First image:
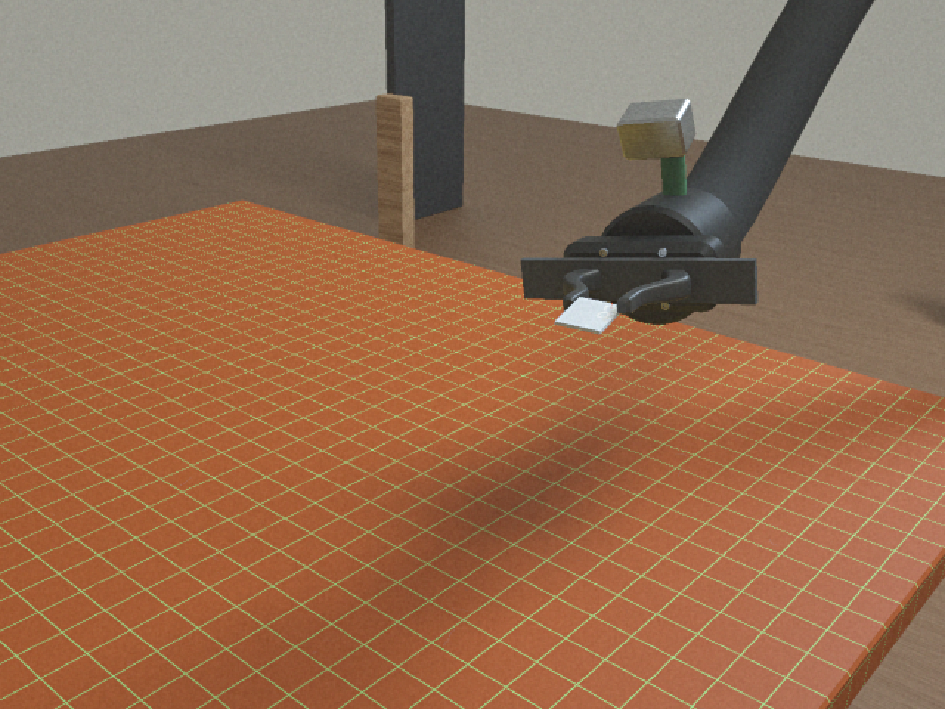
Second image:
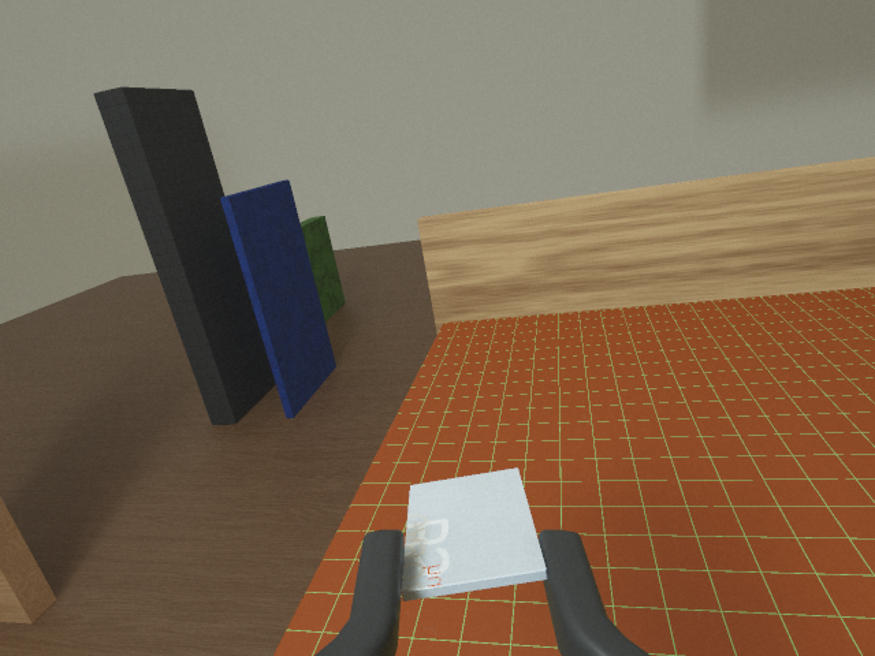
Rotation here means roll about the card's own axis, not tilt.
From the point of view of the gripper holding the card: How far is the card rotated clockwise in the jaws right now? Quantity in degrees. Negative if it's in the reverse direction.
-10.4

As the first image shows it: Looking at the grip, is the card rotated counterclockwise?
No

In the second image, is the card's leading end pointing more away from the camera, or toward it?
Away

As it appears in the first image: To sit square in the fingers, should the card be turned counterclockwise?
Yes
